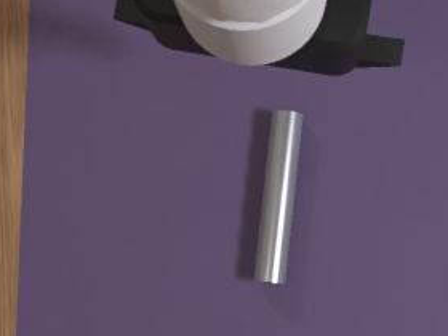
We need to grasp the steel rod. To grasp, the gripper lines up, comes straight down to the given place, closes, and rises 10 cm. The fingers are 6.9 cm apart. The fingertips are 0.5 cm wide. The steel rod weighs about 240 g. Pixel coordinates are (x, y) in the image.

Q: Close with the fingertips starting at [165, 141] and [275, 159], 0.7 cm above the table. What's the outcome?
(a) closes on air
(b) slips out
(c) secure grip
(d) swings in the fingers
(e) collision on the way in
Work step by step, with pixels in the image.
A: Way in: a finger hits the steel rod at [281, 161].
Answer: e
